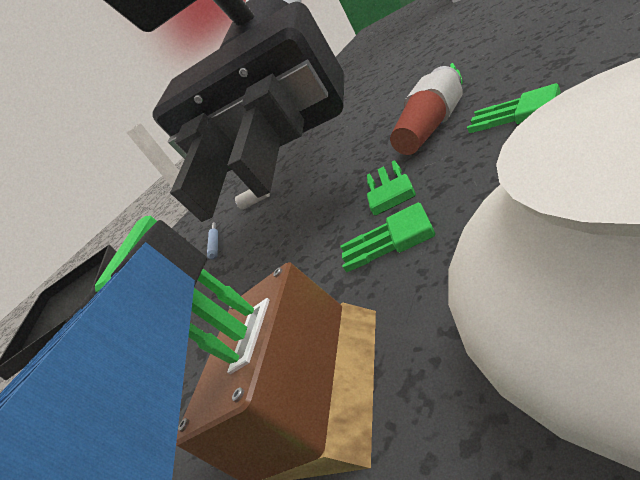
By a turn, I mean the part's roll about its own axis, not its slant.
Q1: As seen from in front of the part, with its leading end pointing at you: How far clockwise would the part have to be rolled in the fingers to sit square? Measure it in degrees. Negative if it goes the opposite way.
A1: 19
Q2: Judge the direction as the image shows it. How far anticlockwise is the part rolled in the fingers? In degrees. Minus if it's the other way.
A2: -19
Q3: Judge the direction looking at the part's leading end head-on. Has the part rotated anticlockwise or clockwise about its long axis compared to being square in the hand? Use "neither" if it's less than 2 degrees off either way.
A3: anticlockwise
